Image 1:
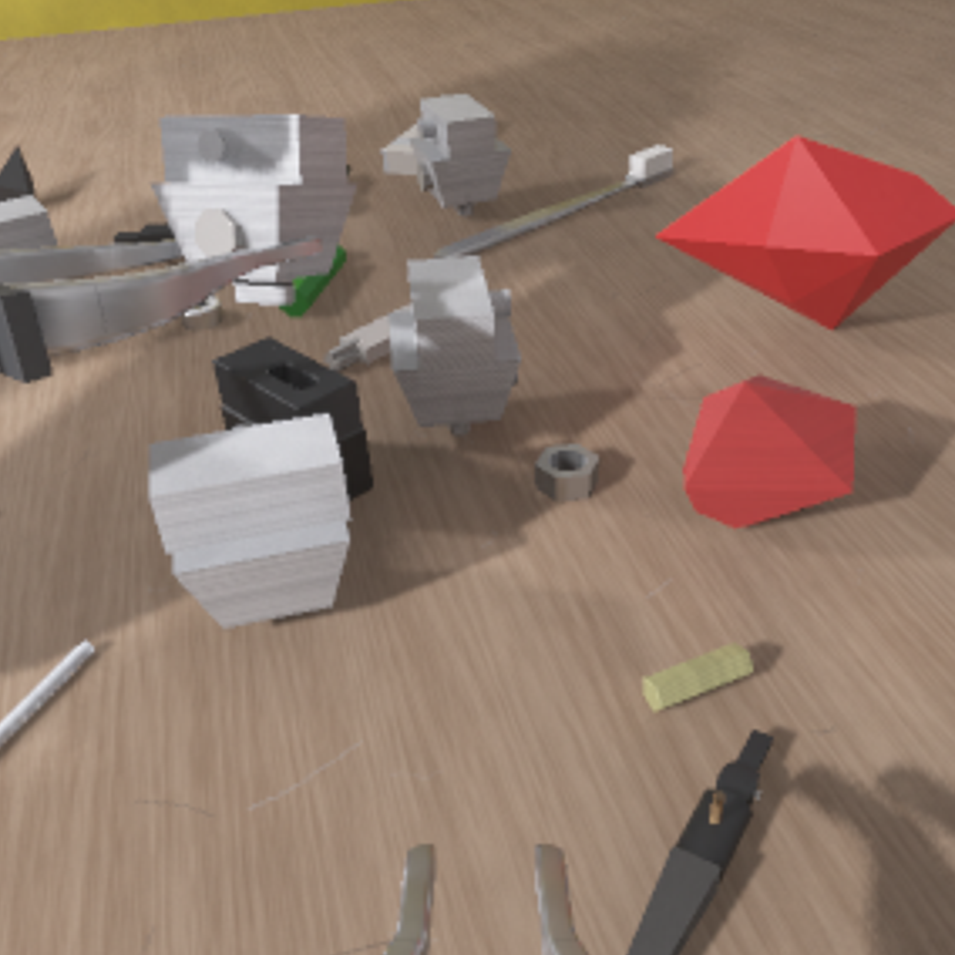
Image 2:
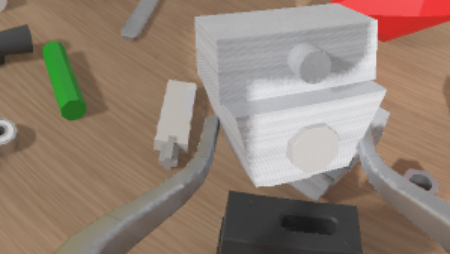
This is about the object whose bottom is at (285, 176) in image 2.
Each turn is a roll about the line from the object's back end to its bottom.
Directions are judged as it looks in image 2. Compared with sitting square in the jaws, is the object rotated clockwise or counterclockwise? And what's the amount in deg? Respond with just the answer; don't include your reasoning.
counterclockwise, 23 degrees
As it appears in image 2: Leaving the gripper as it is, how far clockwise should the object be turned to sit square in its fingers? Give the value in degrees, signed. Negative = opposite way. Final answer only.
+23
